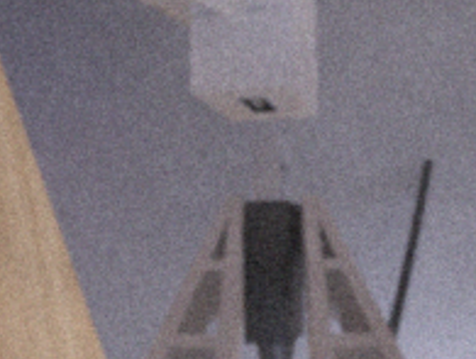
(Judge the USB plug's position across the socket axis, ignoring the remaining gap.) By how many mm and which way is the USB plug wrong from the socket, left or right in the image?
2.7 mm right
